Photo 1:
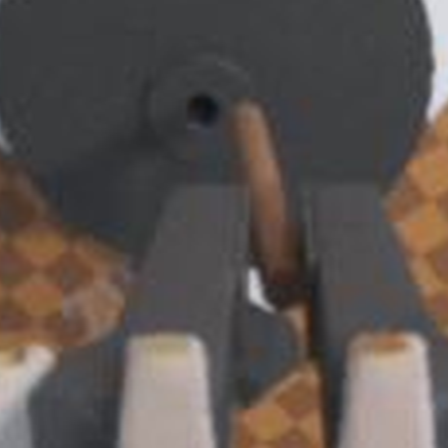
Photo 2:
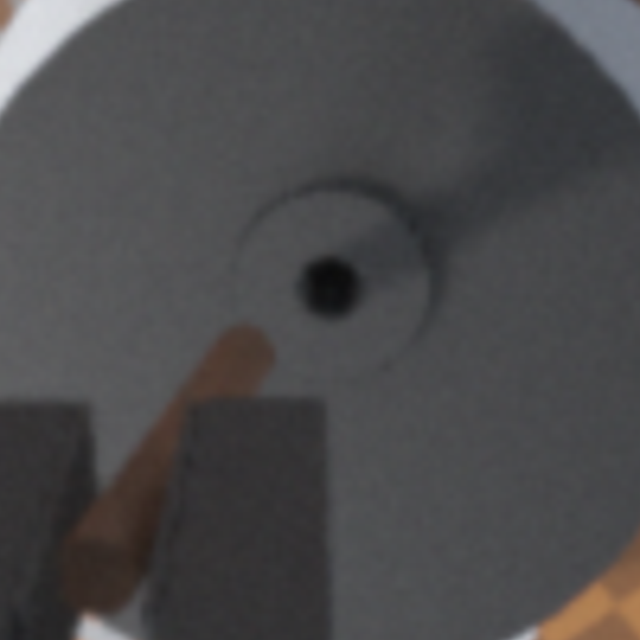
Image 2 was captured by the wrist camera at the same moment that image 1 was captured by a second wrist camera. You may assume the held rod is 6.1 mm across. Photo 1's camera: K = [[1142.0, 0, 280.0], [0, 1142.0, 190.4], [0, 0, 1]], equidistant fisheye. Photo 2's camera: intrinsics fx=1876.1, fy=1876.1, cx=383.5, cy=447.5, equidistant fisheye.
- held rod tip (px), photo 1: (244, 120)
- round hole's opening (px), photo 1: (201, 111)
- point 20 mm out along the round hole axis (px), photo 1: (195, 155)
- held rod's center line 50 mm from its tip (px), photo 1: (277, 262)
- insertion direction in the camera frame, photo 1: [-0.01, -0.43, 0.90]
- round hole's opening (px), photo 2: (331, 287)
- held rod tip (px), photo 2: (244, 354)
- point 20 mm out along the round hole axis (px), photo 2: (324, 337)
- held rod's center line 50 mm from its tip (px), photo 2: (120, 539)
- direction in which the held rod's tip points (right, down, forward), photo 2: [0.11, -0.32, 0.94]
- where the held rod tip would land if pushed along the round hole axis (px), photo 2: (253, 320)
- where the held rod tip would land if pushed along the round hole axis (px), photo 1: (245, 93)
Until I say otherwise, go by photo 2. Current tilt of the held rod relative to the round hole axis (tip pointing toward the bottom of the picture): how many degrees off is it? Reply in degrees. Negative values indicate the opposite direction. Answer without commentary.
0
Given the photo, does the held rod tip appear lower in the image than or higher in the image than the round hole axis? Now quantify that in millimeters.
lower, 3.5 mm
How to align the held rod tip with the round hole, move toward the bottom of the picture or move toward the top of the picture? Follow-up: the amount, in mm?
up, 3.5 mm
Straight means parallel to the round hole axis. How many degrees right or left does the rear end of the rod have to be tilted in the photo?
6° right.
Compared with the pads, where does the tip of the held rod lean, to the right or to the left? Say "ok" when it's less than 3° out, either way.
right
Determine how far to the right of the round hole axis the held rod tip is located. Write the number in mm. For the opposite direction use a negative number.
-8.1
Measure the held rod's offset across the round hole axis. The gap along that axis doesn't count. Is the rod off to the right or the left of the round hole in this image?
The left
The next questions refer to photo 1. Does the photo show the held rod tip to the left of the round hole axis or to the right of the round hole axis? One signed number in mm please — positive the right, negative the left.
7.7
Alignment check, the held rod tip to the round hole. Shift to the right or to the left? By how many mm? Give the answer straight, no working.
left, 7.7 mm
